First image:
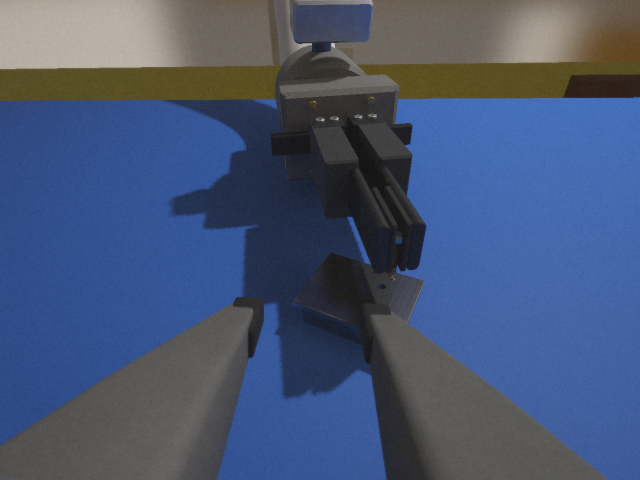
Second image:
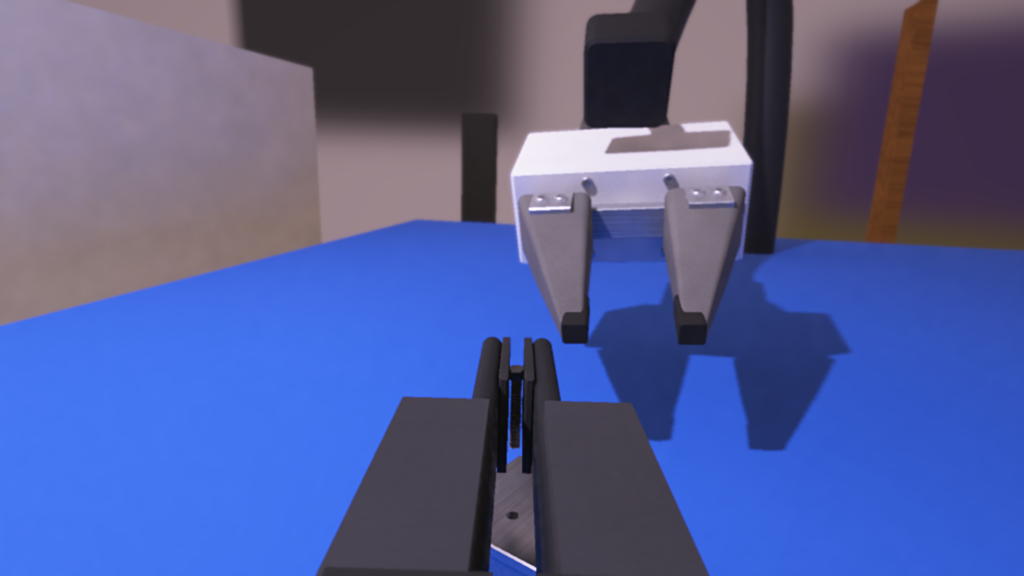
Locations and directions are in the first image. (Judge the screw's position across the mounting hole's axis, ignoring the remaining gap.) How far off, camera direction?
9.0 mm too close to the camera.

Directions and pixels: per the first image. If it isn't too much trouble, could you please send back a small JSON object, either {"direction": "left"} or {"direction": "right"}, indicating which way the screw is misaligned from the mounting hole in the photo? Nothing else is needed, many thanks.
{"direction": "right"}

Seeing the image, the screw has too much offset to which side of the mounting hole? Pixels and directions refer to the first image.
The right

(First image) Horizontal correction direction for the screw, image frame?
left
